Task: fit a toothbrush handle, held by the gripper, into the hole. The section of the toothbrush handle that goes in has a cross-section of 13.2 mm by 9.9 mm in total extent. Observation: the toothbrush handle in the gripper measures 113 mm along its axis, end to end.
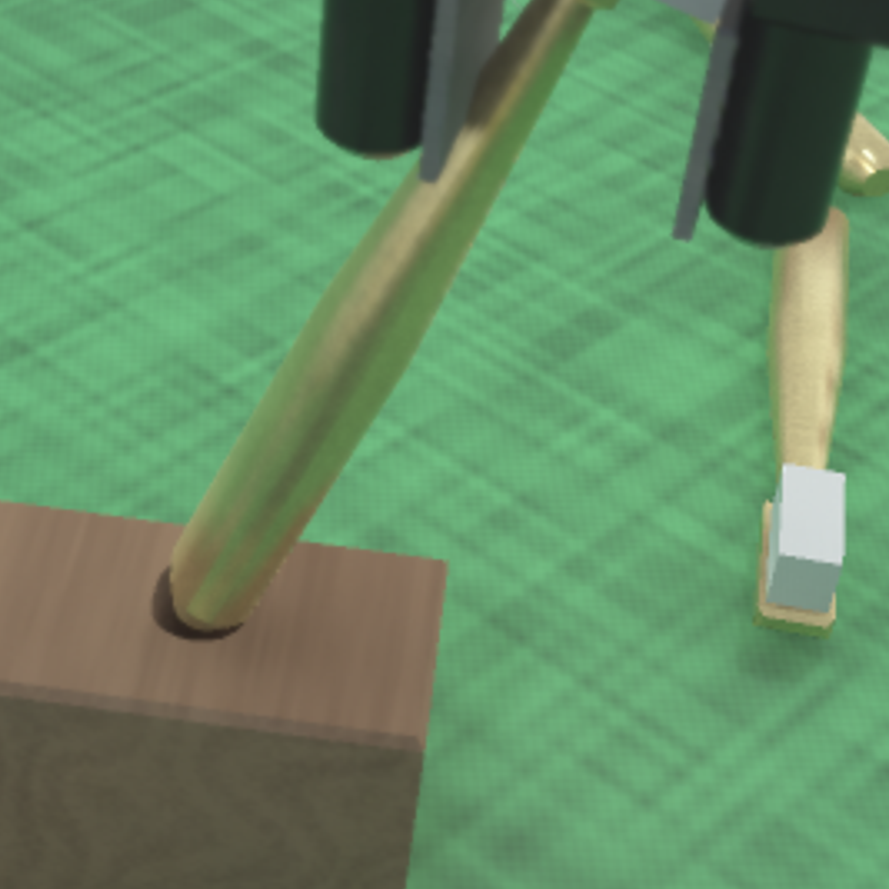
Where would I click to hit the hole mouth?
(202, 598)

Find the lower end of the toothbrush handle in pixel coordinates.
(198, 603)

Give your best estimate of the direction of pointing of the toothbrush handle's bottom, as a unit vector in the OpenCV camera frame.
[-0.44, 0.63, 0.64]

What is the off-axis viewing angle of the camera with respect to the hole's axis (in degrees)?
48

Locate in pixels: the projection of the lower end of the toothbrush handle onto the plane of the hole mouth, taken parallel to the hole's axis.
(197, 623)

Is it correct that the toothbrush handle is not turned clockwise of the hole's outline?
Yes

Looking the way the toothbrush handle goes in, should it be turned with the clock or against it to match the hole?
With it

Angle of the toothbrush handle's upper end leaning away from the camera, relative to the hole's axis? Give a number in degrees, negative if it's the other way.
-4

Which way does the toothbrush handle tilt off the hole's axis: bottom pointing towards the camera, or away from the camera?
away

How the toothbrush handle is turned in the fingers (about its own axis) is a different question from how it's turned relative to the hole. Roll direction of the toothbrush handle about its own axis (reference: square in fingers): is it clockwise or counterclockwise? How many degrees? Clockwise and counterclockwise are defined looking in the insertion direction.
18 degrees counterclockwise

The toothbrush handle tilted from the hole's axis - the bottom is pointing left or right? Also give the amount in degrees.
21 degrees left

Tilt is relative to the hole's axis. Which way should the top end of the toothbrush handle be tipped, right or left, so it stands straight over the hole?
It should be tipped left.

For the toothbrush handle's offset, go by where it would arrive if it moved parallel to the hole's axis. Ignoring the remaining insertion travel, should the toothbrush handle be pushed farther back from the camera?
Yes.

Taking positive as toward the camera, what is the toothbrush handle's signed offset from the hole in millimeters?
+4 mm
